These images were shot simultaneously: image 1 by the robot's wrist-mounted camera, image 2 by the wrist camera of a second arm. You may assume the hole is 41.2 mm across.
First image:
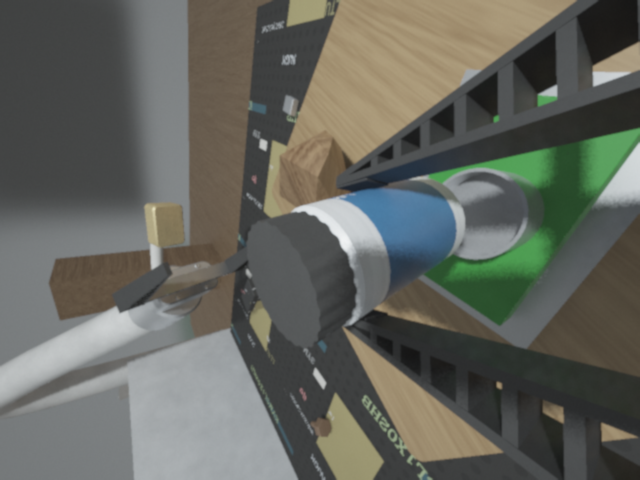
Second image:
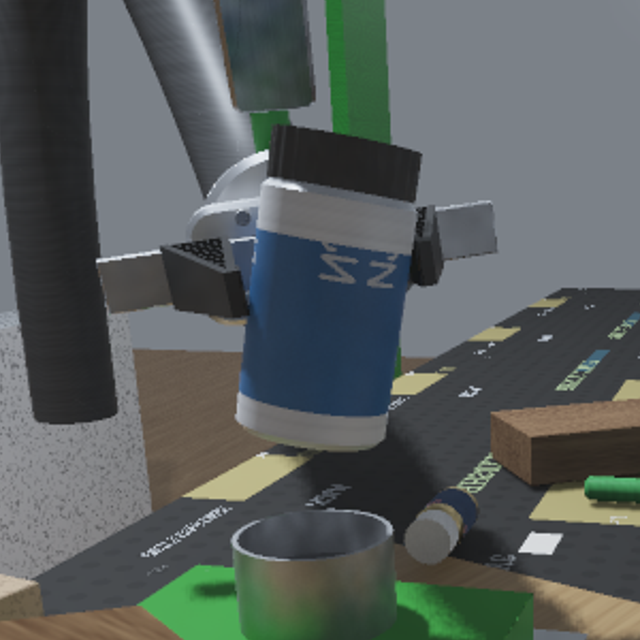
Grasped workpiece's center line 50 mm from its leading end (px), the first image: (340, 256)

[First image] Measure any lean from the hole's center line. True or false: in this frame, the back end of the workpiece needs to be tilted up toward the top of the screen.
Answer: True

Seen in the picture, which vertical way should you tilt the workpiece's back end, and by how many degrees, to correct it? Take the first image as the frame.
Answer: Up, 11°
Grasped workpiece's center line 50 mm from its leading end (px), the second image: (335, 240)
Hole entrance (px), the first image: (471, 214)
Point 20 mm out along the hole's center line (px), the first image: (451, 216)

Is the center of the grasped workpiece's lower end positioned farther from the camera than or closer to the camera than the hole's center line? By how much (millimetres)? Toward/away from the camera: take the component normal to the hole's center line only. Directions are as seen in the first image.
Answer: Farther, 8.7 mm

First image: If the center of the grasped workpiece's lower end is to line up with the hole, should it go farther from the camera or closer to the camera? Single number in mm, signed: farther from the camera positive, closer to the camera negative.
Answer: -8.7
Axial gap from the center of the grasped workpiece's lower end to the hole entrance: 30.4 mm
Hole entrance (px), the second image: (313, 533)
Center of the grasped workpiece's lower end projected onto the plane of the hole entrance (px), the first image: (453, 217)
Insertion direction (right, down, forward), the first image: [0.79, -0.10, 0.60]
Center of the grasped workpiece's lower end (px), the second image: (310, 434)
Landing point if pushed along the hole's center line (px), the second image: (318, 543)
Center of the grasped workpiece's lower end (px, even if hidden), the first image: (420, 220)

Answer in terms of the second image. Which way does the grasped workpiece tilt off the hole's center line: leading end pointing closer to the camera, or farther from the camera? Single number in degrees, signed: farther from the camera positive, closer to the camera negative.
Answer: -1
